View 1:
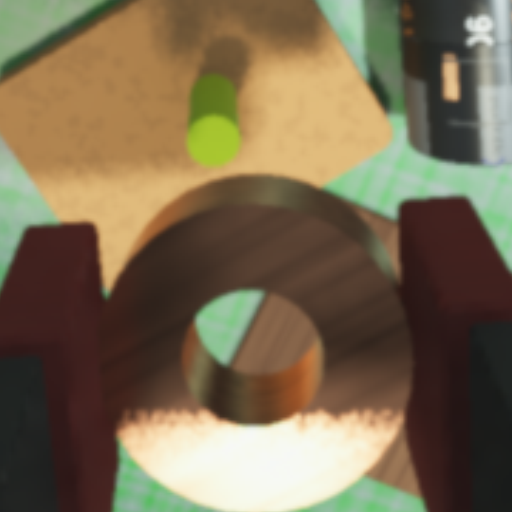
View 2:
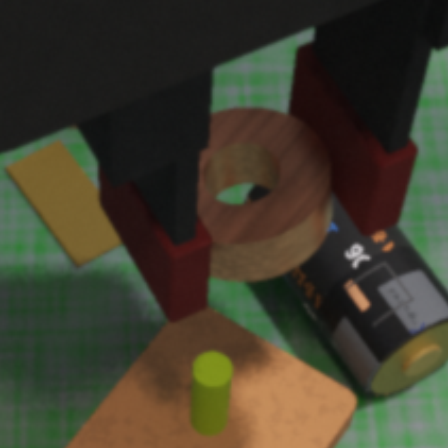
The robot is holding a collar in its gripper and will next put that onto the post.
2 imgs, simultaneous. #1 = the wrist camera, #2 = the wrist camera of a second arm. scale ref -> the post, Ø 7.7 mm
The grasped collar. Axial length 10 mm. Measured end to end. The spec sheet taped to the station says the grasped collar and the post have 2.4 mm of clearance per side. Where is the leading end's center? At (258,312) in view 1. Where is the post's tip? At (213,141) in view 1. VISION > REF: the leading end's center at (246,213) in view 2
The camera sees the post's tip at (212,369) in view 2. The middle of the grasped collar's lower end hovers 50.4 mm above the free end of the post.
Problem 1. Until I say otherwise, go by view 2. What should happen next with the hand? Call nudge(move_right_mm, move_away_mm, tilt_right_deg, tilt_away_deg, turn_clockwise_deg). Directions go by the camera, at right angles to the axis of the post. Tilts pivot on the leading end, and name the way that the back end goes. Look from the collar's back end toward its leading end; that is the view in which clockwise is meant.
nudge(-3.5, -2.3, 8, -3, 0)
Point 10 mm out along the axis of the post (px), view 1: (213,166)
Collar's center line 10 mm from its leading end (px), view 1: (253,357)
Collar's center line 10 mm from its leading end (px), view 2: (241,174)
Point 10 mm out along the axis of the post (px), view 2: (214,343)
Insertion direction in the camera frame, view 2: [0.04, 0.52, 0.86]
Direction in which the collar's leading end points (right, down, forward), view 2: [0.17, 0.56, 0.81]
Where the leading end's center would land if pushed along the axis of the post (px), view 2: (231,360)
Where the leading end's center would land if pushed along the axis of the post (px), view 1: (242,138)
